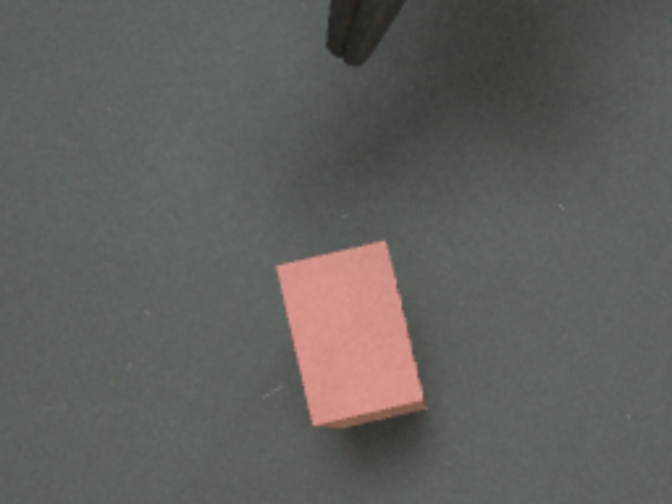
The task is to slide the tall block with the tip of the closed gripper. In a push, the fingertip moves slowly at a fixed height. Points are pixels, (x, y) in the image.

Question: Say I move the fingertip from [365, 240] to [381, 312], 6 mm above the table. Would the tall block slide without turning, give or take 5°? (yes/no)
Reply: no
